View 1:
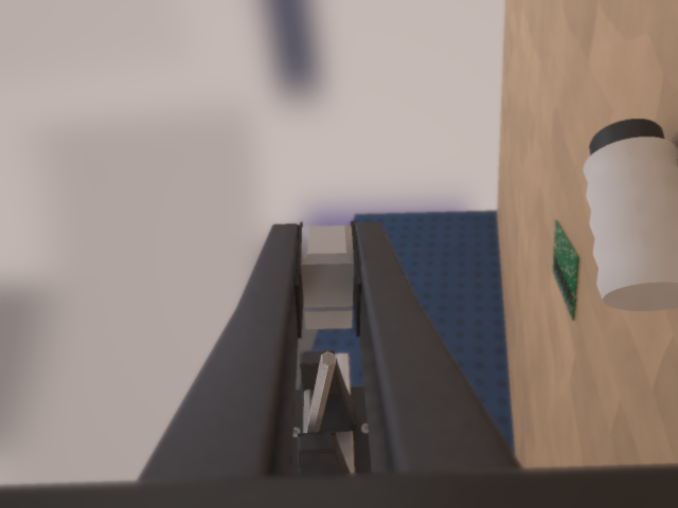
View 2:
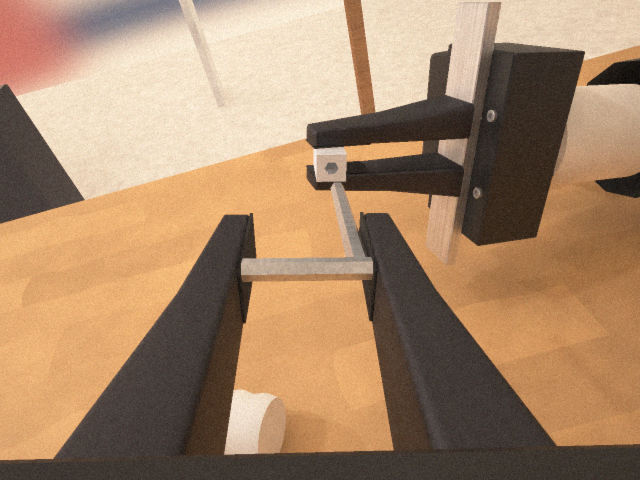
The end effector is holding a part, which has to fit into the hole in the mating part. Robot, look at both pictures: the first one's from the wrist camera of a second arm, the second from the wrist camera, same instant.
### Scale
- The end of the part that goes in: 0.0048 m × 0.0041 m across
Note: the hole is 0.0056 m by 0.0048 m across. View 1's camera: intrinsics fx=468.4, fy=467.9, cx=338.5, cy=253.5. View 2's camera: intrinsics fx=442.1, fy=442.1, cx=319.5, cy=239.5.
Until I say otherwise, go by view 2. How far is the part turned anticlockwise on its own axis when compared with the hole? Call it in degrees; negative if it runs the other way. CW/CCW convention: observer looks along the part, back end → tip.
0
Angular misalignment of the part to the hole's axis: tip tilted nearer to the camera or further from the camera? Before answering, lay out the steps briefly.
Tip at [337, 188]
50 mm back along its center line: [351, 237]
If it were straight, that would be at [357, 260]
The difference has a component of 23.1 px nearer to the camera
At about 3.5 px/mm, that's 23.1 / 3.5 = 6.6 mm
Its back end leans asin(6.6 / 50) = 8° that way, so its tip points further from the camera
Answer: Further
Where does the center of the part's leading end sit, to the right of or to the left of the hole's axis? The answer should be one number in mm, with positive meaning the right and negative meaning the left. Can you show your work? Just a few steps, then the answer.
Tip at [337, 188], hole at [331, 168]
Gap along the axis ≈ 22.1 mm
Pushed straight in, it lands at [331, 167]
Its miss has a component of 0.2 px to the right
Scale that way ≈ 2.54 px/mm
Offset = 0.2 / 2.54 = 0.1 mm
Answer: 0.1
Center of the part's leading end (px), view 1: [328, 358]
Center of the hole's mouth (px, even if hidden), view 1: [328, 309]
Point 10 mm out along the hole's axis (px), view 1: [328, 333]
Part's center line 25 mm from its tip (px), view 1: [319, 398]
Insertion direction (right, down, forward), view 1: [0.00, -0.71, -0.70]
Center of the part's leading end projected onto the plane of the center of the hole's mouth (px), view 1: [327, 309]
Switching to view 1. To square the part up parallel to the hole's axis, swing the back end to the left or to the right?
Right
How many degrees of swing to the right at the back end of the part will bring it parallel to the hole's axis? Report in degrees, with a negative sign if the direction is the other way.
7
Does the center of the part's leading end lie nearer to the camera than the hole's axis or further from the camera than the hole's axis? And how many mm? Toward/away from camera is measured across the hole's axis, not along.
0.0 mm
